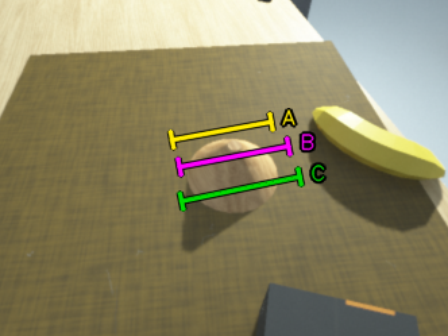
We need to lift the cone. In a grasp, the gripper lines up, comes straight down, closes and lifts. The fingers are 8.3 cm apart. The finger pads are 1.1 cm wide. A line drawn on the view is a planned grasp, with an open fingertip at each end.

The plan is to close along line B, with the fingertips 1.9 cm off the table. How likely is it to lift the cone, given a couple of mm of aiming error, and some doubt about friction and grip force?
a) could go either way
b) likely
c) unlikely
c
